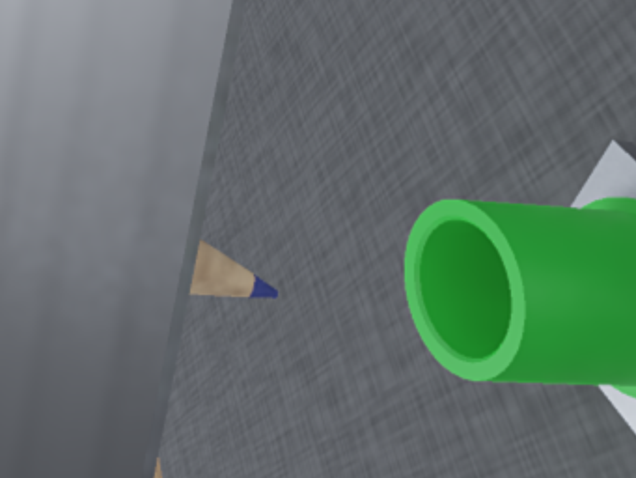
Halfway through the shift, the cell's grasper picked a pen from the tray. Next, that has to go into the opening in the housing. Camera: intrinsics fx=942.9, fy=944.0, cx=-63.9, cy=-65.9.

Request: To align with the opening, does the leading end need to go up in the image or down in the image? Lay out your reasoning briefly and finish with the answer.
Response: Leading end at (276, 294), opening at (459, 287)
Gap along the axis ≈ 29.7 mm
Pushed straight in, it lands at (479, 304)
Its miss has a component of 16.7 px down in the image
Scale that way ≈ 7.8 px/mm
Offset = 16.7 / 7.8 = 2.1 mm
Final answer: Up

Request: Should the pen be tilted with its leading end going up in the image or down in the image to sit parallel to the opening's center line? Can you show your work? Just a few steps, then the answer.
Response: Leading end at (276, 294)
10 mm back along its center line: (202, 269)
If it were straight, that would be at (205, 290)
The difference has a component of 21.6 px up in the image
At about 8.11 px/mm, that's 21.6 / 8.11 = 2.7 mm
Its rear end leans asin(2.7 / 10) = 16° that way, so its leading end points down in the image
Final answer: Up

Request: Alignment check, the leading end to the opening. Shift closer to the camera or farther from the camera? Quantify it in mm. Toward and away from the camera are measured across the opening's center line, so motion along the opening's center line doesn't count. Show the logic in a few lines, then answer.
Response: Leading end at (276, 294), opening at (459, 287)
Gap along the axis ≈ 29.7 mm
Pushed straight in, it lands at (479, 304)
Its miss has a component of 17.8 px closer to the camera
Scale that way ≈ 5.08 px/mm
Offset = 17.8 / 5.08 = 3.5 mm
Final answer: Farther, 3.5 mm

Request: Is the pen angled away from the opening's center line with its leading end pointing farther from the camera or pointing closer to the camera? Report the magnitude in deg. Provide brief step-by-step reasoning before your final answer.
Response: If it were straight, the pen would be seen about 61° from end-on
It's seen about 73° from end-on
Its rear end leans 73 - 61 = 12° farther from the camera, so its leading end points closer to the camera
Final answer: Closer, 12 degrees
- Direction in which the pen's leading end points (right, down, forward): [0.95, 0.29, -0.11]
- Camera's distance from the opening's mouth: 15.9 cm
